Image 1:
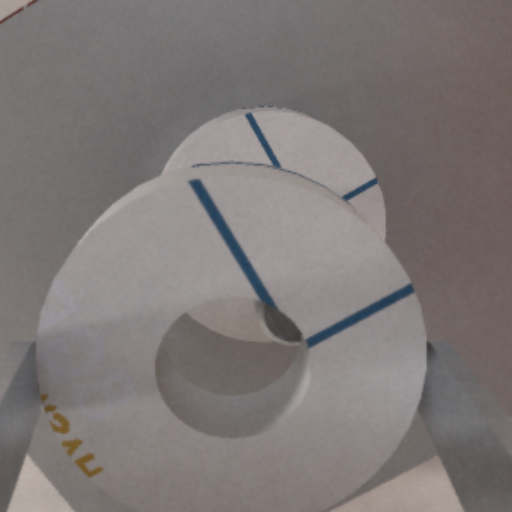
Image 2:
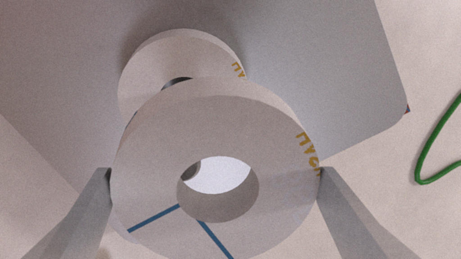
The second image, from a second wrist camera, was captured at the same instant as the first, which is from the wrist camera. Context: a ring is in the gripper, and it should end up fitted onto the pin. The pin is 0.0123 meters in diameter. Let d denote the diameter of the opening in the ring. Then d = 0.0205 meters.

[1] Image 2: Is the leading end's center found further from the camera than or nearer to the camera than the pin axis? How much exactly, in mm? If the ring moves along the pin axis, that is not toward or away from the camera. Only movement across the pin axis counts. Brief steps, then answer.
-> Image 2: leading end at (214, 164), pin at (179, 166)
Image 1: leading end at (232, 333), pin at (297, 311)
Let g be the gap along the axis, d the offset away from image 2's camera, and s the offset to the right in image 2
s ≈ 9.8 mm
In image 2 it looks -1.3 mm out along the axis: 0.56 g + 0.83 d - 0.07 s = -1.3
In image 1 it looks -0.1 mm out along the axis: 0.4 g - 0.85 d - 0.34 s = -0.1
Solving: g = 2.7 mm, d = -2.5 mm
Answer: nearer, 2.5 mm
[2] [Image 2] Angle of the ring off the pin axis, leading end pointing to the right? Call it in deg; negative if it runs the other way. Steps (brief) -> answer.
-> Leading end at (214, 164)
10 mm back along its center line: (217, 186)
If it were straight, that would be at (216, 186)
The difference has a component of 1.4 px to the right
At about 4.01 px/mm, that's 1.4 / 4.01 = 0.3 mm
Its tail end leans asin(0.3 / 10) = 2° that way, so its leading end points to the left
Answer: -2
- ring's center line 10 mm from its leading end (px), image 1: (233, 363)
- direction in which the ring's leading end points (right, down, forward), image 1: [-0.04, -0.31, 0.95]
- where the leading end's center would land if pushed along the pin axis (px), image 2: (214, 158)
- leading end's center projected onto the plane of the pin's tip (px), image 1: (231, 326)
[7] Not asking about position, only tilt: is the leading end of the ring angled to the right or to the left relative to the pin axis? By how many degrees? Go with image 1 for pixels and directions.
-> right, 2 deg
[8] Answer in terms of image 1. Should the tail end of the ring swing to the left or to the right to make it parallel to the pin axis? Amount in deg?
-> right, 2 deg
